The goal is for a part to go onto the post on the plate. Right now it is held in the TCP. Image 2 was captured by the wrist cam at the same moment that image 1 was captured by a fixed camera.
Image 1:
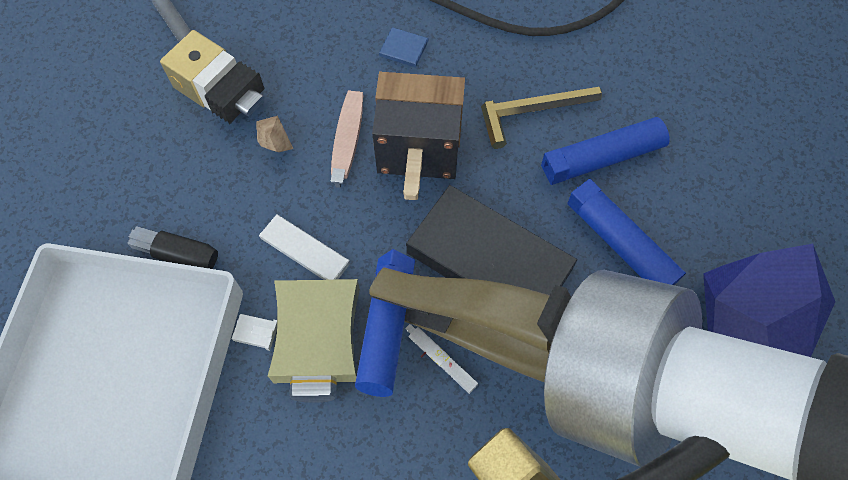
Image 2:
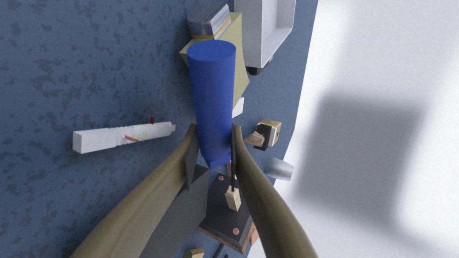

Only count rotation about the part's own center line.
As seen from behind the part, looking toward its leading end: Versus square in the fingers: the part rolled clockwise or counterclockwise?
counterclockwise
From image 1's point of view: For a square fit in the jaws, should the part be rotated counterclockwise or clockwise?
clockwise
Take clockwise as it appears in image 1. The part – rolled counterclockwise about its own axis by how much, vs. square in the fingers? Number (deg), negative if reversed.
+28.4
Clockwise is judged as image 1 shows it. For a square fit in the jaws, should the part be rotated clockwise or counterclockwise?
clockwise
